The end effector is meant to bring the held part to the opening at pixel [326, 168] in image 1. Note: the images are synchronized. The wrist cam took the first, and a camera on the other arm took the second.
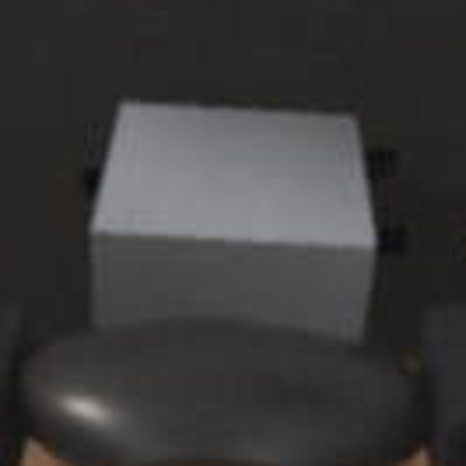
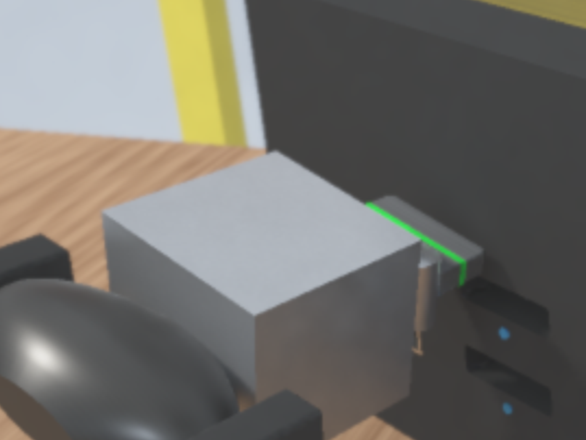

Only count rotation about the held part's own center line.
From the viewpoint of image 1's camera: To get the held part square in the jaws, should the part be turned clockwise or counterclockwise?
Counterclockwise
